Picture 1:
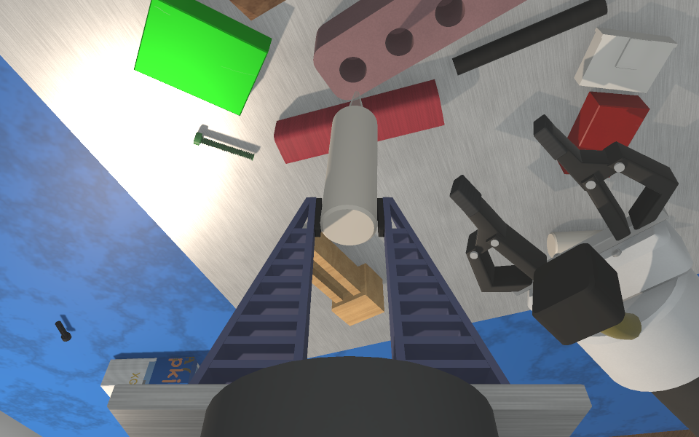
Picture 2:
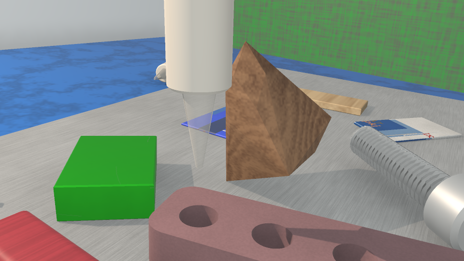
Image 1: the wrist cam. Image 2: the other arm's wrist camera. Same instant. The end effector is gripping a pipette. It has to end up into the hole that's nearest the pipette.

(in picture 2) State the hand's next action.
Tilt the pipette's back end 2° right, pivoting on its leading end. Shift the pipette 2.3 mm to the far side. Then slide it straight in.
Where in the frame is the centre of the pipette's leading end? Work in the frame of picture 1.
(356, 93)
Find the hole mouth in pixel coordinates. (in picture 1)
(353, 70)
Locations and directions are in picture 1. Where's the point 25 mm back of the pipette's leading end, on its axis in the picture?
(354, 123)
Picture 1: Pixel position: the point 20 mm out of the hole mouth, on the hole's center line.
(353, 90)
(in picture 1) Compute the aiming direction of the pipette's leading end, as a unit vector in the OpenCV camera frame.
[0.04, -0.70, 0.72]
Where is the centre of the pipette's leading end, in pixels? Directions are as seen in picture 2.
(199, 167)
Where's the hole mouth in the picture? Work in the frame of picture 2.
(198, 215)
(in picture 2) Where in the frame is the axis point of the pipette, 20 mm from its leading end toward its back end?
(199, 106)
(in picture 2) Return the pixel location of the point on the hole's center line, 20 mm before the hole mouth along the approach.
(201, 163)
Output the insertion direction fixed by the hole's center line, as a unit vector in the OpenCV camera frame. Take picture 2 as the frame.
[-0.07, 0.93, 0.36]
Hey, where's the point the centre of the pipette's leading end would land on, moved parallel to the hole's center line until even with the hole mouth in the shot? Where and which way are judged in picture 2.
(197, 219)
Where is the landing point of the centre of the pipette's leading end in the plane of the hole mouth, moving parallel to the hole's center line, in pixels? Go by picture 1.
(356, 73)
